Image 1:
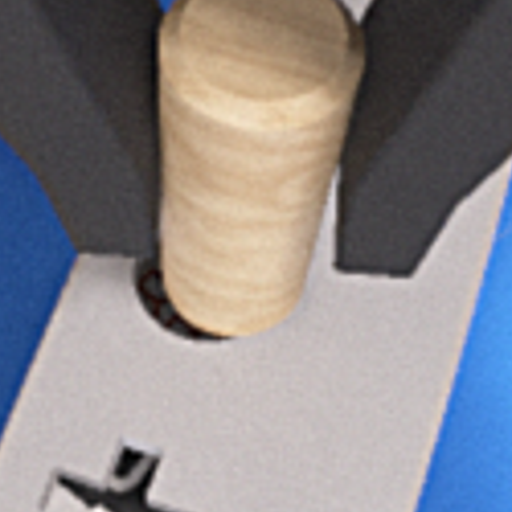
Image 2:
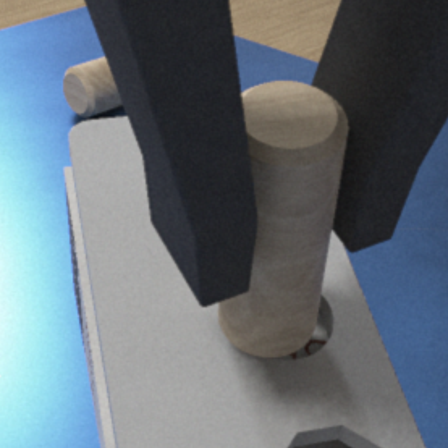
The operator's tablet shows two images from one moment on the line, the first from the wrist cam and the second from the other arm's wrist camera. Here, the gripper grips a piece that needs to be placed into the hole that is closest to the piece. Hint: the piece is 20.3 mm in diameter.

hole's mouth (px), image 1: (207, 272)
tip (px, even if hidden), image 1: (234, 274)
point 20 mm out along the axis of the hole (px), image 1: (204, 208)
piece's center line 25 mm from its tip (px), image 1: (244, 192)
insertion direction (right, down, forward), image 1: [0.00, 0.30, 0.96]
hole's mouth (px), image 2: (283, 316)
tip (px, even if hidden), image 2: (266, 320)
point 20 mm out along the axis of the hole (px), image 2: (294, 254)
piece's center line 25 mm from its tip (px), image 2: (274, 243)
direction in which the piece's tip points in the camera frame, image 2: [-0.01, 0.71, 0.70]
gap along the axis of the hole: 0.5 mm
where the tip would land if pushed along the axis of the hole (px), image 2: (266, 322)
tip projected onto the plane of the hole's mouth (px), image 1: (233, 276)
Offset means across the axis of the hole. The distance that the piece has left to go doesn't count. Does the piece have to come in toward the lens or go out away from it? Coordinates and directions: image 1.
out
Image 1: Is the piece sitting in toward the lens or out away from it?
in
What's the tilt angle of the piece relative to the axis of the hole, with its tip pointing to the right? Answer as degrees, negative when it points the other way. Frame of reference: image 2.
+2.0
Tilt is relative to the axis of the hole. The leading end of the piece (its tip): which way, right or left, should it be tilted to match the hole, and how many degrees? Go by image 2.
Left, 2.0°
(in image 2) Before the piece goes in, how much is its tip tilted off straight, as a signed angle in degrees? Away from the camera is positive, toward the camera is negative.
+1.7°
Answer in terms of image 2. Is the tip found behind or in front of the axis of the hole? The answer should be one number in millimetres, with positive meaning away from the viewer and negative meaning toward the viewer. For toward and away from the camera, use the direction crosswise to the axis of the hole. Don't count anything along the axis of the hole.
-2.2
